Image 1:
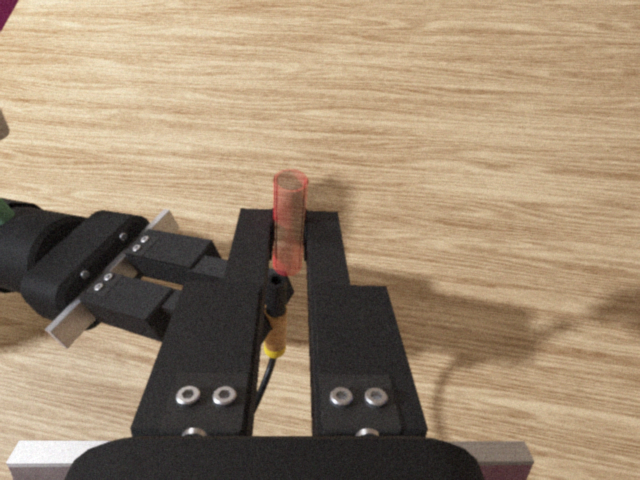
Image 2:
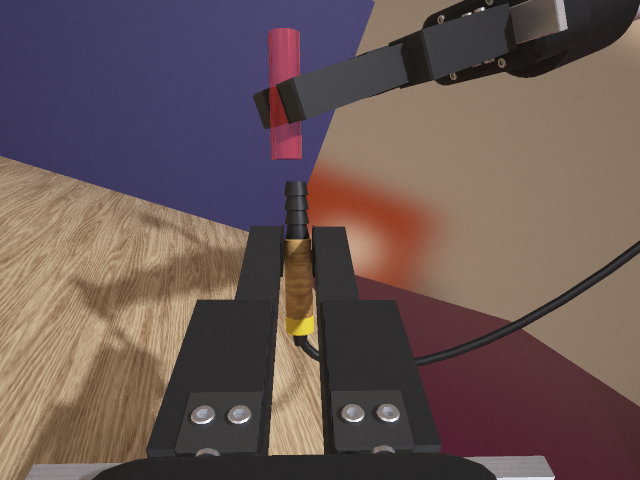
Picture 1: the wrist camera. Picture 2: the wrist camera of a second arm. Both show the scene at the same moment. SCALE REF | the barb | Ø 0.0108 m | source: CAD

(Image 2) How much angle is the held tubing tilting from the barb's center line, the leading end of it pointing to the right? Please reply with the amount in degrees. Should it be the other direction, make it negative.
0
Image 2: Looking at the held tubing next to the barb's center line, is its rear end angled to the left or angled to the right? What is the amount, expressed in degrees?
0 degrees
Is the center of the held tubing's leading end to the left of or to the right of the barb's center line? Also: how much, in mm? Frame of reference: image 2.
3.8 mm left
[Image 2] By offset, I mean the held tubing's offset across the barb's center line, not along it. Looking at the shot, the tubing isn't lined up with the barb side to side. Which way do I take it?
Right
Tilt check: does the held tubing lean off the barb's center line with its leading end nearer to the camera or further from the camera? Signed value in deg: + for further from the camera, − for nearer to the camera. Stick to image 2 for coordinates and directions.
0
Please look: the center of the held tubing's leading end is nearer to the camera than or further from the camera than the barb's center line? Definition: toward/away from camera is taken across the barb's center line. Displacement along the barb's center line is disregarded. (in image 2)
further
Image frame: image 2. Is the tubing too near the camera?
No
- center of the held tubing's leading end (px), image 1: (287,265)
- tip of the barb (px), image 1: (276,280)
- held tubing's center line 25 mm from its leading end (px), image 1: (288,229)
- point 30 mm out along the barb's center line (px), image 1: (276,238)
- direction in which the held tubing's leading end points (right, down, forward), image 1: [-0.08, 0.65, 0.75]
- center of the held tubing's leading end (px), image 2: (286,159)
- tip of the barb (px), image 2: (295,181)
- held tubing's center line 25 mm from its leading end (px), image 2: (285,100)
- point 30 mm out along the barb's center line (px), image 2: (293,110)
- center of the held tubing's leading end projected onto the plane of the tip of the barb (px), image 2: (287,181)
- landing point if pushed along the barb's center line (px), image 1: (286,277)
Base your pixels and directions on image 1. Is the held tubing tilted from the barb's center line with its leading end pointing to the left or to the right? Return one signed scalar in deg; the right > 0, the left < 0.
0
